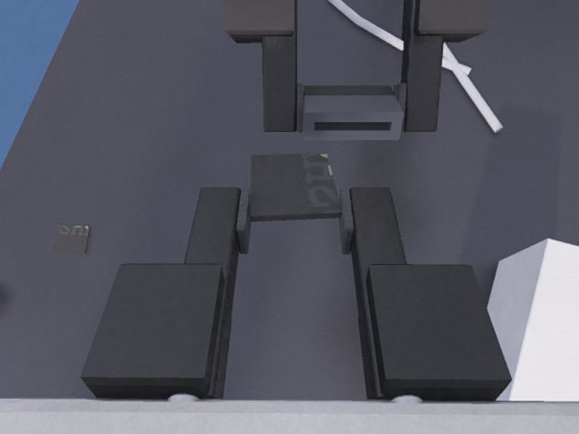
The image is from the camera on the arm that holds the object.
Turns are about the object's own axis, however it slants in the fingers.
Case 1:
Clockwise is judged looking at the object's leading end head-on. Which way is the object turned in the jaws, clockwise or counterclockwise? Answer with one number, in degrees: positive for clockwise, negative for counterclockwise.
0
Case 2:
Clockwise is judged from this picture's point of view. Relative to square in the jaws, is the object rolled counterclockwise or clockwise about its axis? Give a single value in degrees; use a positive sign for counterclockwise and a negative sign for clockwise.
0
